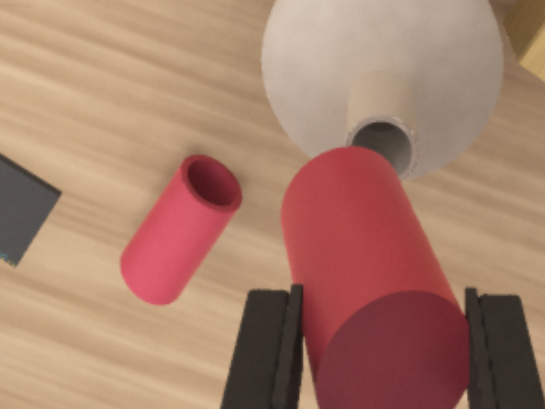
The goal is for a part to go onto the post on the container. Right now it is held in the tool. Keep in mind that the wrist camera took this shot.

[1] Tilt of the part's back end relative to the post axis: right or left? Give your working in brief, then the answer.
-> Leading end at [341, 205]
20 mm back along its center line: [376, 307]
If it were straight, that would be at [332, 308]
The difference has a component of 43.4 px right
At about 7.97 px/mm, that's 43.4 / 7.97 = 5.4 mm
Its back end leans asin(5.4 / 20) = 16° that way, so its leading end points left
So: Right
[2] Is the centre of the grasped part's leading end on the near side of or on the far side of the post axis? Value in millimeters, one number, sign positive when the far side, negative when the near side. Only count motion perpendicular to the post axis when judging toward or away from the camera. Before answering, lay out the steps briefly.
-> Leading end at [341, 205], post at [381, 151]
Gap along the axis ≈ 13.4 mm
Pushed straight on, it lands at [346, 154]
Its miss has a component of 5.0 px to the far side
Scale that way ≈ 5.71 px/mm
Offset = 5.0 / 5.71 = 0.9 mm
So: 0.9
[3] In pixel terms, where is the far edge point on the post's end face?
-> [379, 188]
